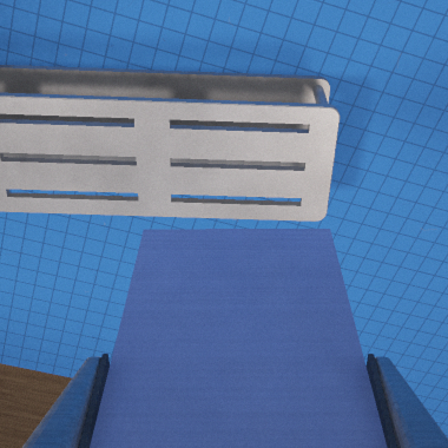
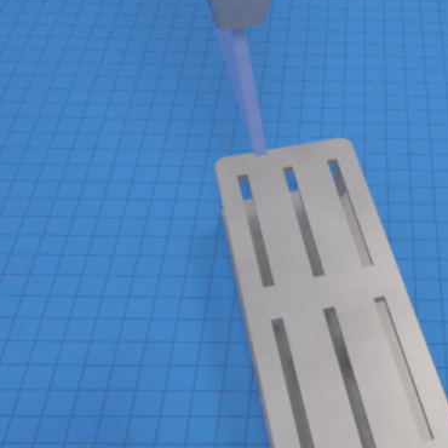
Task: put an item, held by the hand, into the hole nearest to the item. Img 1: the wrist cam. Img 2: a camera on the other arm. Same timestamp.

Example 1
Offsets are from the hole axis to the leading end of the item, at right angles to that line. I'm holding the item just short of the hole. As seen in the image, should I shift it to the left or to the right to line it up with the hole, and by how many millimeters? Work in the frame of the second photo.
To the left, 1 mm
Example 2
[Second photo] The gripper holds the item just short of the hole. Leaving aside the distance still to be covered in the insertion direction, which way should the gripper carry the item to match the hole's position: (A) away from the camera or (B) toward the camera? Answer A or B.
A
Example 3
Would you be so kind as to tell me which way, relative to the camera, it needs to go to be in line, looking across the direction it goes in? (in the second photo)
Away from the camera
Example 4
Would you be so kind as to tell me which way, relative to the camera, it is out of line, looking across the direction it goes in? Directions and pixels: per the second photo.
Toward the camera
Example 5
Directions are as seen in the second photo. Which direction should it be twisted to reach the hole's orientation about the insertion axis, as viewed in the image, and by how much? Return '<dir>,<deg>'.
clockwise,2
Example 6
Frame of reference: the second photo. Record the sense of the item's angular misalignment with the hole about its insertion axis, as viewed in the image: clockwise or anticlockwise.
anticlockwise
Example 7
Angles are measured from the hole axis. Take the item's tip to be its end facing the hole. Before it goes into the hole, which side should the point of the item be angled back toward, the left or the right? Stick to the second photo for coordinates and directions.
It should be angled back toward the left.
